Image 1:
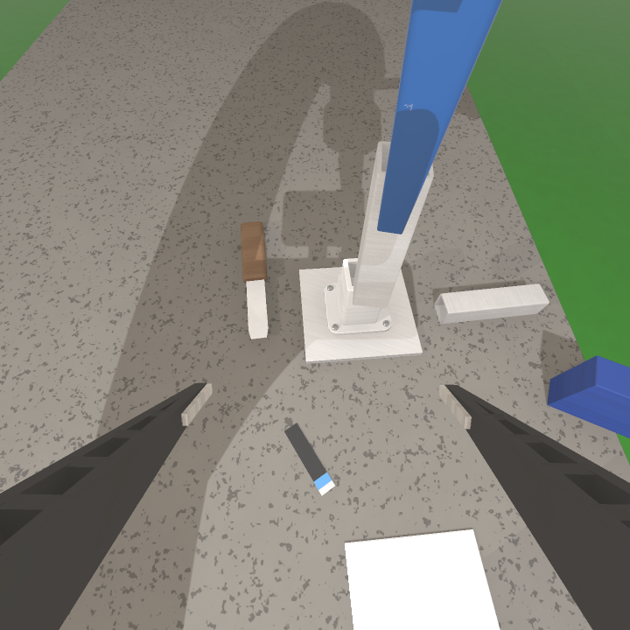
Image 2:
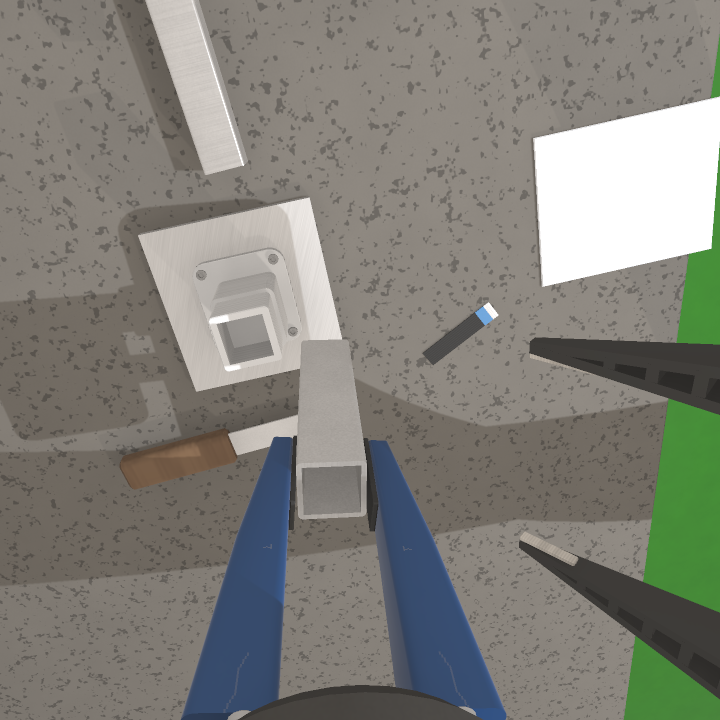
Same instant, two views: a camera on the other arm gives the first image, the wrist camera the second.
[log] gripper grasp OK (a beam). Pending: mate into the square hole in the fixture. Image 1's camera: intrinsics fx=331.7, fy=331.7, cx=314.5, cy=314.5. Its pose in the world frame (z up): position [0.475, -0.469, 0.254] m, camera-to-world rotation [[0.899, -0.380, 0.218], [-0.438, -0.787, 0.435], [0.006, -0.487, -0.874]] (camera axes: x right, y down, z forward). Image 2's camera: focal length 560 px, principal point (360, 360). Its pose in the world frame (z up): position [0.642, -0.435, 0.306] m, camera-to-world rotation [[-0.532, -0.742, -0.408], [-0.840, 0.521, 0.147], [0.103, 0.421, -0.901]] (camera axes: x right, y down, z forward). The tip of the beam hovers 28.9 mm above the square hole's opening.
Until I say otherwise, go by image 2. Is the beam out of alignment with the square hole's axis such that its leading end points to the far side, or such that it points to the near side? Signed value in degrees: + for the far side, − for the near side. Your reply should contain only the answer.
-0.4
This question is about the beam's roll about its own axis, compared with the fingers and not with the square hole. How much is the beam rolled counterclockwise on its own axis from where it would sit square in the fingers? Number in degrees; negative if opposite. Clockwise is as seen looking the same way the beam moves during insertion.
5.0
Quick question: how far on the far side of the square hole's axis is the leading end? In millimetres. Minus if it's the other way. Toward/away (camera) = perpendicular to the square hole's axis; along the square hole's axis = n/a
-4.3
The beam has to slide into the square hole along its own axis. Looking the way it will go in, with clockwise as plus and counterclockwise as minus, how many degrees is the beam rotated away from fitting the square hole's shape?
+11.5°
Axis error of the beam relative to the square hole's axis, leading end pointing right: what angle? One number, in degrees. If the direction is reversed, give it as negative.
1.5
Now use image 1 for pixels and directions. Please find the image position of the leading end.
(370, 292)
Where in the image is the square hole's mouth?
(364, 272)
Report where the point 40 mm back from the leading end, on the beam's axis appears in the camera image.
(382, 246)
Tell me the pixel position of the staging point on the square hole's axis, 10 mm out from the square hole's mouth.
(366, 264)
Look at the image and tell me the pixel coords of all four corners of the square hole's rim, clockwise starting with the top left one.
(347, 262), (376, 260), (382, 284), (351, 286)
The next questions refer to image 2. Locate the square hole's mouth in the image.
(245, 339)
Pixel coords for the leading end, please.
(325, 361)
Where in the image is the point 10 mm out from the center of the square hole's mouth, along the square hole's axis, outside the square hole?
(244, 348)
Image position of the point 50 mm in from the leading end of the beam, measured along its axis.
(328, 423)
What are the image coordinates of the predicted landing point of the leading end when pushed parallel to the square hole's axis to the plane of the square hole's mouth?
(322, 335)
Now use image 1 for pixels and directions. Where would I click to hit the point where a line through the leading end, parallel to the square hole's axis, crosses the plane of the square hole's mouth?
(363, 316)
